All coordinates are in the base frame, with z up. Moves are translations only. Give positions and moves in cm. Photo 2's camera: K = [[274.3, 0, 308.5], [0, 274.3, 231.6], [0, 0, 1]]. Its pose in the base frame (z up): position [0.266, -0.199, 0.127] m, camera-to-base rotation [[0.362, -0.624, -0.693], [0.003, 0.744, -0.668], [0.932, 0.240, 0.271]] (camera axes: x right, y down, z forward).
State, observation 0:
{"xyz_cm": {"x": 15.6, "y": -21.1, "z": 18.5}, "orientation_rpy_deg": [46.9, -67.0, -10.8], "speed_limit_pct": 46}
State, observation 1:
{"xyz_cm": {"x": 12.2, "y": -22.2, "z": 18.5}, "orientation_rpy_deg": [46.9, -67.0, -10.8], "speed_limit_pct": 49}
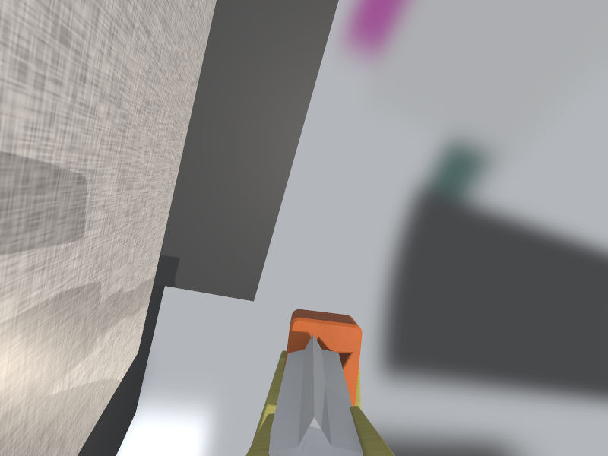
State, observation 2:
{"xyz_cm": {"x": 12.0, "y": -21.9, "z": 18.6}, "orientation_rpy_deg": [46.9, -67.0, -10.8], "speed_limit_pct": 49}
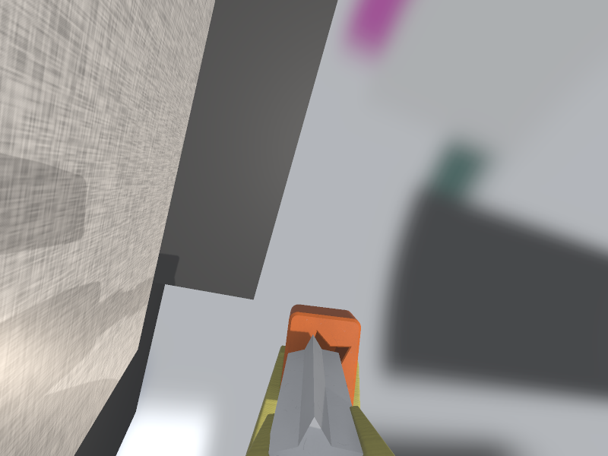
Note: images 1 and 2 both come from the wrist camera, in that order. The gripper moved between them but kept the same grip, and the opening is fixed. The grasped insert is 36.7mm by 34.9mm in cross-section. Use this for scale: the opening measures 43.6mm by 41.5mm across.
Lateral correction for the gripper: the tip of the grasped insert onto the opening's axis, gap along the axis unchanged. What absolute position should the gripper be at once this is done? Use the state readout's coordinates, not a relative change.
{"x": 12.1, "y": -21.7, "z": 19.3}

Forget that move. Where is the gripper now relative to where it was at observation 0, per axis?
{"x": -3.6, "y": -0.8, "z": 0.1}
